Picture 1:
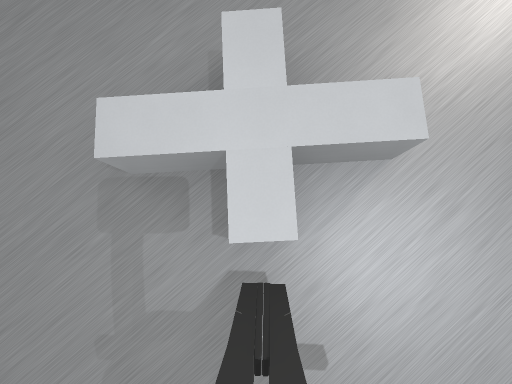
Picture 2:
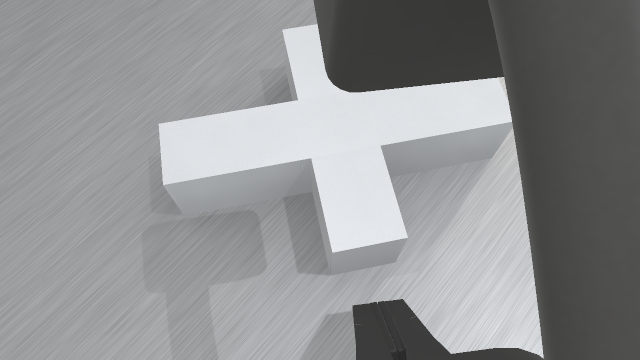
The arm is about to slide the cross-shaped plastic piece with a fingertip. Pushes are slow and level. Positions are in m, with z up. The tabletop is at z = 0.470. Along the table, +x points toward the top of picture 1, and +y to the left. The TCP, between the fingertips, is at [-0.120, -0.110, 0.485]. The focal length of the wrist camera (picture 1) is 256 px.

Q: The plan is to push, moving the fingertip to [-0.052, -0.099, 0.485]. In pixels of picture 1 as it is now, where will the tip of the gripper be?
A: [240, 134]

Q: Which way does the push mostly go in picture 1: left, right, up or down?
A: up

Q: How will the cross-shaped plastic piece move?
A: It slides, and turns clockwise by about 10° (seen from above).
